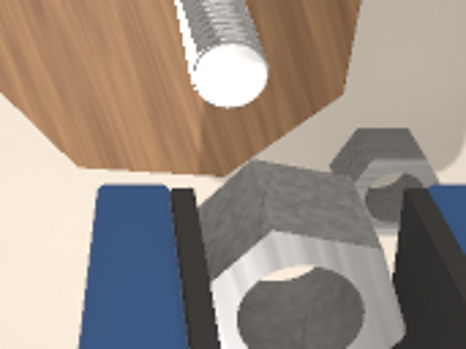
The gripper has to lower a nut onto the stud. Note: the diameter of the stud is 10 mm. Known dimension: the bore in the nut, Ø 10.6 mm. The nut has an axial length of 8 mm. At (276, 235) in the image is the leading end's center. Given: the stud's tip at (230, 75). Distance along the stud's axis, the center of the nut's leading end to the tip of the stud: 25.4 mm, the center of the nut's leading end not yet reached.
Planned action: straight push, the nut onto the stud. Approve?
Yes. It's lined up and straight, so slide it straight on.
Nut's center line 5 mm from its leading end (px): (290, 281)
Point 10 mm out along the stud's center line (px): (245, 128)
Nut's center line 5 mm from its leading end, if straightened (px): (290, 281)
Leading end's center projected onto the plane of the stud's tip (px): (230, 75)
